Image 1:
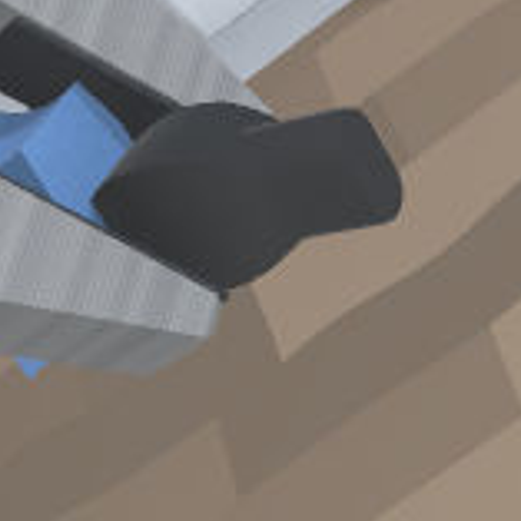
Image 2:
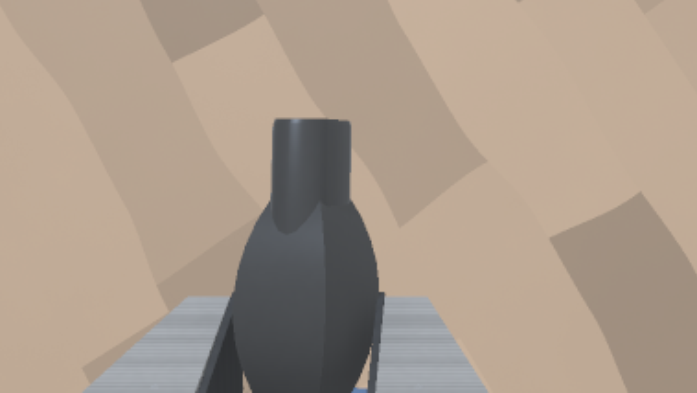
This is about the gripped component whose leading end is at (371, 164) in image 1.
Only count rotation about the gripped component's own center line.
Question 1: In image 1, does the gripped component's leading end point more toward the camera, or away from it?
Toward
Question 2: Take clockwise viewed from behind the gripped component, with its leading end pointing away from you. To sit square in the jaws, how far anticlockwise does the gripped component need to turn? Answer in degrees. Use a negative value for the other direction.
-18
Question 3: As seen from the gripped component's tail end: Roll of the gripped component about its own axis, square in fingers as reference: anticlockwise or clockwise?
Anticlockwise
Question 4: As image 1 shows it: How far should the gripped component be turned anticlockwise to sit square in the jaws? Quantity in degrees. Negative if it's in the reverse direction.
18
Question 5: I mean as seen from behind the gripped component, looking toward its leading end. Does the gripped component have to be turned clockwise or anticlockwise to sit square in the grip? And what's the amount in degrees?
18° clockwise
